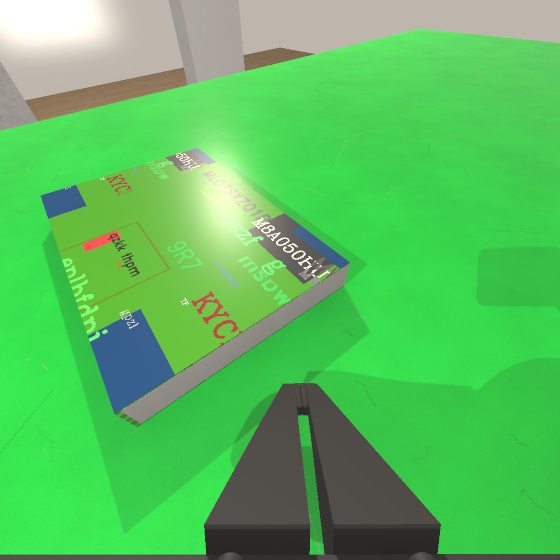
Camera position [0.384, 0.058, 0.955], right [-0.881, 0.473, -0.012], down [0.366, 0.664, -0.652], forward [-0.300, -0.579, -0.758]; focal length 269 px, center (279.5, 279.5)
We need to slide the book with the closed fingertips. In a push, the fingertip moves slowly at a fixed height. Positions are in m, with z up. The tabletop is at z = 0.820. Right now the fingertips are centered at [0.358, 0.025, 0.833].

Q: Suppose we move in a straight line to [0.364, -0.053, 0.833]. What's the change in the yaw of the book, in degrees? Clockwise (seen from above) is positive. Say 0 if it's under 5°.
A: 0
